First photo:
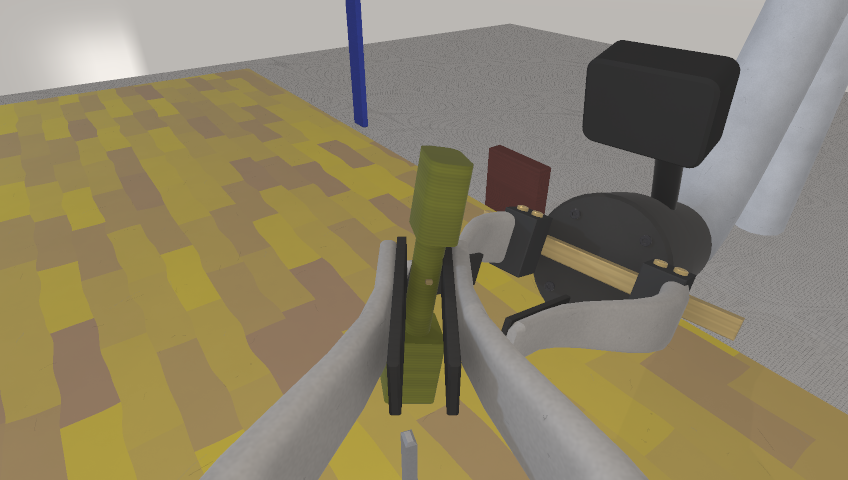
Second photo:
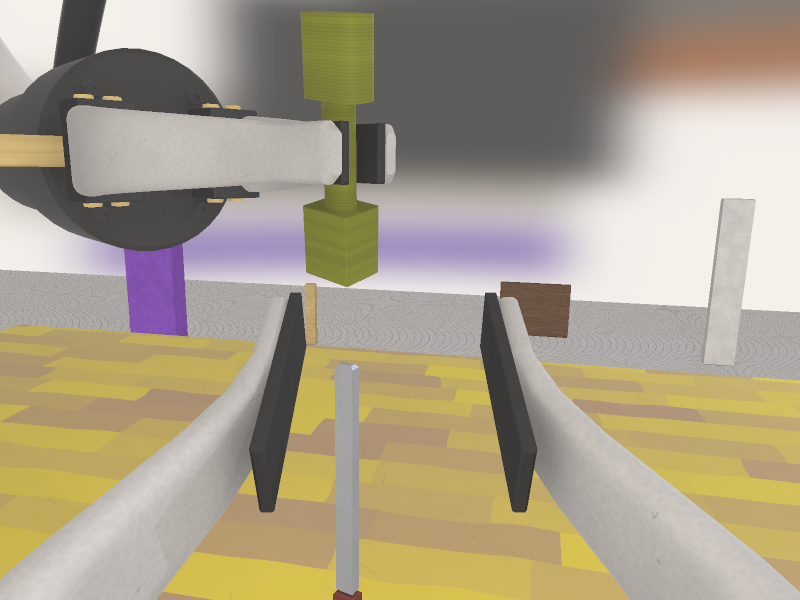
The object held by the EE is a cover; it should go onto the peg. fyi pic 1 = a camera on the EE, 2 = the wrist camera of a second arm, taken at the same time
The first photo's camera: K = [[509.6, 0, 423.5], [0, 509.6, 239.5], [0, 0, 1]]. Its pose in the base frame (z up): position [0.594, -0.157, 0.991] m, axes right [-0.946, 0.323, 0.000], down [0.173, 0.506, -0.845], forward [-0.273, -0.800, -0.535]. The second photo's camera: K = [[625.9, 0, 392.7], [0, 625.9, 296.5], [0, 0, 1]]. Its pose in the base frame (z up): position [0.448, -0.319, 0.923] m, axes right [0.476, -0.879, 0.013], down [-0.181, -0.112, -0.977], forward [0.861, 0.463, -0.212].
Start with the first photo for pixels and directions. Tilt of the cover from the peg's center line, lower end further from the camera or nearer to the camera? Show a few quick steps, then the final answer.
If it were straight, the cover would be seen about 42° from end-on
It's seen about 52° from end-on
Its upper end leans 52 - 42 = 10° further from the camera, so its lower end points nearer to the camera
Answer: nearer
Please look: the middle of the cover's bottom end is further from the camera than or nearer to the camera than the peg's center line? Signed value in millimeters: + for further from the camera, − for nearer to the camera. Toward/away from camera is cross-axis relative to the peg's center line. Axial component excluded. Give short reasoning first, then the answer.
The first photo: lower end at [405, 385], peg at [408, 436]
The second photo: lower end at [342, 272], peg at [346, 363]
Let g be the gap along the axis, d the offset away from the first photo's camera, and s the offset to the right in the first photo
s ≈ -0.5 mm
In the first photo it looks 11.4 mm out along the axis: 0.6 g + 0.8 d = 11.4
In the second photo it looks 21.6 mm out along the axis: 0.95 g - 0.24 d - 0.21 s = 21.6
Solving: g = 22.0 mm, d = -2.3 mm
Answer: -2.3
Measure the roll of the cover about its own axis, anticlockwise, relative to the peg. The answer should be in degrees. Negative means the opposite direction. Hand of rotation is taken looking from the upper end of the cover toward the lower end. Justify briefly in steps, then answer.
Across its lower end, its midline runs from [381, 385] to [428, 385]
Matched to the peg, that would run from [381, 387] to [427, 383]
So it's rolled about 9° clockwise
Answer: -9
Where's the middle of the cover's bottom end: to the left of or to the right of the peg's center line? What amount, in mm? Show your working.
Lower end at [405, 385], peg at [408, 436]
Gap along the axis ≈ 22.1 mm
Pushed straight on, it lands at [406, 443]
Its miss has a component of 2.0 px to the left
Scale that way ≈ 3.79 px/mm
Offset = 2.0 / 3.79 = 0.5 mm
Answer: left, 0.5 mm
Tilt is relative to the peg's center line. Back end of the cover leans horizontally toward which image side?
Right
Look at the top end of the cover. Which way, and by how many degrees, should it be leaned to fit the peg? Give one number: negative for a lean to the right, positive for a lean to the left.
+10°
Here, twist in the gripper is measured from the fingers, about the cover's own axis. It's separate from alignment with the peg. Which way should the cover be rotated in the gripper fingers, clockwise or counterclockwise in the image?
Clockwise
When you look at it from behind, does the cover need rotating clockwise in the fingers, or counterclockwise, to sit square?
clockwise
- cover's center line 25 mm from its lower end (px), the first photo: [421, 293]
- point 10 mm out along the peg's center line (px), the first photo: [408, 411]
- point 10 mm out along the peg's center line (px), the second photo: [346, 324]
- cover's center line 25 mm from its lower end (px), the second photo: [340, 168]
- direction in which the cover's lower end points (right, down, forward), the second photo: [-0.02, 0.90, 0.44]
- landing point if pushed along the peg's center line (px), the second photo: [342, 361]
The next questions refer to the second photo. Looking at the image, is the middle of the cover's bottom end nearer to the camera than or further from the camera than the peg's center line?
further
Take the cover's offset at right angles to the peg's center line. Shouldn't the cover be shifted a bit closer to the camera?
Yes
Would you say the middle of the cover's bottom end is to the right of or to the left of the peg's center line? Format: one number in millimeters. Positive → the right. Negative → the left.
-1.0
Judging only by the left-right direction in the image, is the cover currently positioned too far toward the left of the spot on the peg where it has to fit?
Yes
